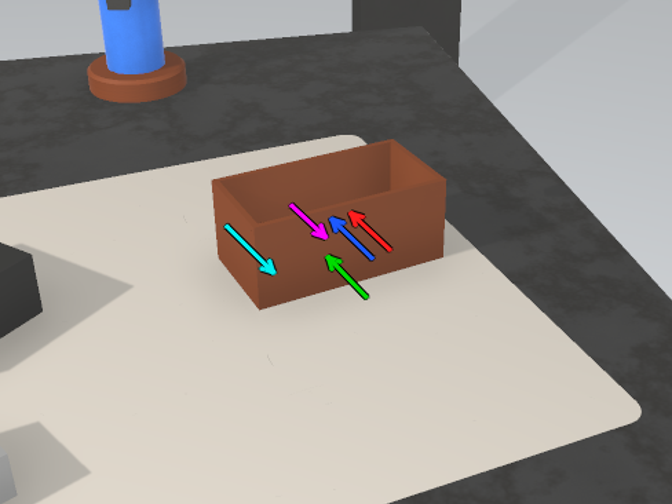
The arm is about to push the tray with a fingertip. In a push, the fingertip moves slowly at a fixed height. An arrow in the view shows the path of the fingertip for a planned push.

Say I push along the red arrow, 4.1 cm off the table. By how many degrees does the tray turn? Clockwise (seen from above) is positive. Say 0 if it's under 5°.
-8
